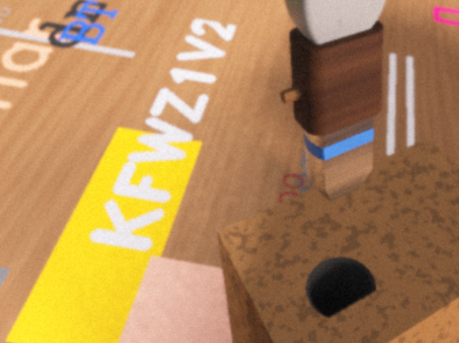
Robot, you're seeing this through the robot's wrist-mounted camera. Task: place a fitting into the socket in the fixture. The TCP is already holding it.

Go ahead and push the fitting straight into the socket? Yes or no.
Yes. It's lined up and straight, so push it straight in.
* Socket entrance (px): (340, 286)
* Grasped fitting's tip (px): (339, 187)
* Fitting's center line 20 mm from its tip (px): (337, 87)
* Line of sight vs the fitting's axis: 47 degrees
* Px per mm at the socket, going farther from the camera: 4.8
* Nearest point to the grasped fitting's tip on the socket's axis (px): (338, 186)
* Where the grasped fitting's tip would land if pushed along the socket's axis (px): (341, 287)
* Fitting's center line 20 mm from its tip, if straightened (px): (337, 87)
